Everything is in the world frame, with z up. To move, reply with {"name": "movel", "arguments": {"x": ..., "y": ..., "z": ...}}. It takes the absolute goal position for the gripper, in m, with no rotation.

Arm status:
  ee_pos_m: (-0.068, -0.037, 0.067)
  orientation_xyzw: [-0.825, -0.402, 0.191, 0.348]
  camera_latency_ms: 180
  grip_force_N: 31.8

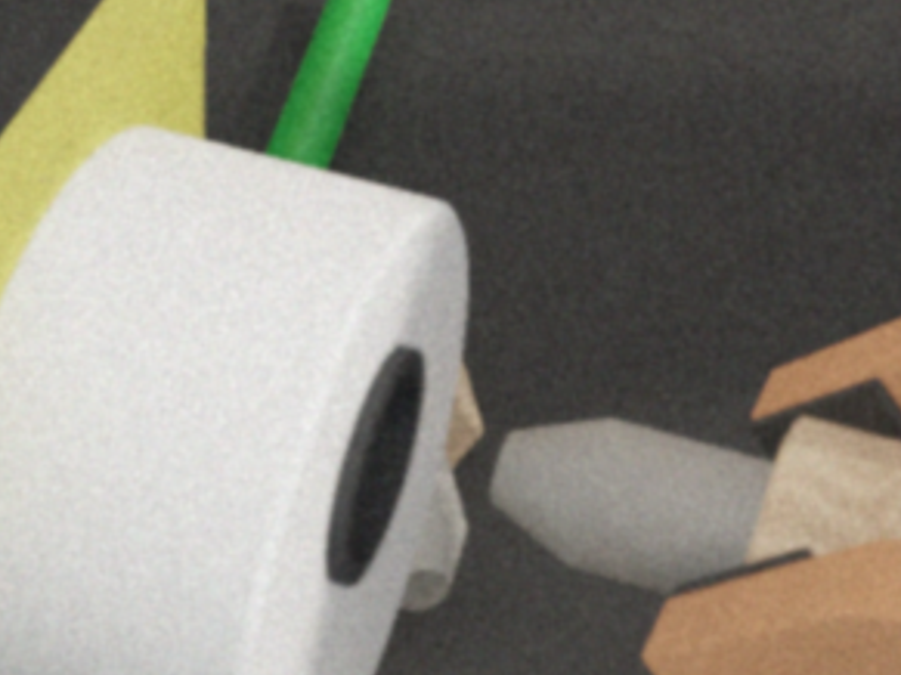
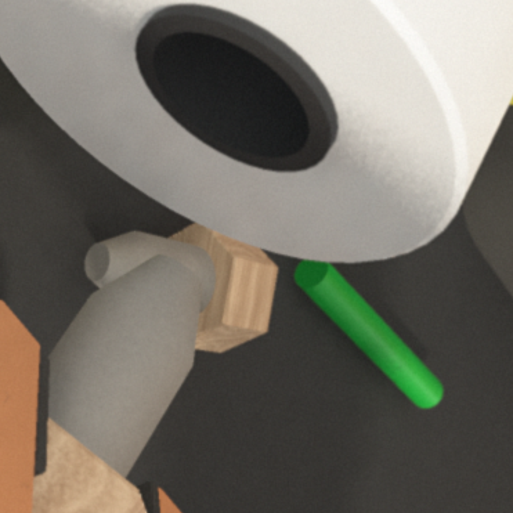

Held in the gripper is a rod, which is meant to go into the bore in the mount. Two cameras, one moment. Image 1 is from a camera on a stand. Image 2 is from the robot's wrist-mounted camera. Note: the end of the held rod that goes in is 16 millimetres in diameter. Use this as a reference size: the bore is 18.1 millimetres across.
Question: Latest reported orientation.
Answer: [-0.825, -0.402, 0.191, 0.348]

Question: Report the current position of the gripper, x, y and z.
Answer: (-0.068, -0.037, 0.067)

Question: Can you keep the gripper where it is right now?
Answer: {"name": "movel", "arguments": {"x": -0.068, "y": -0.037, "z": 0.067}}
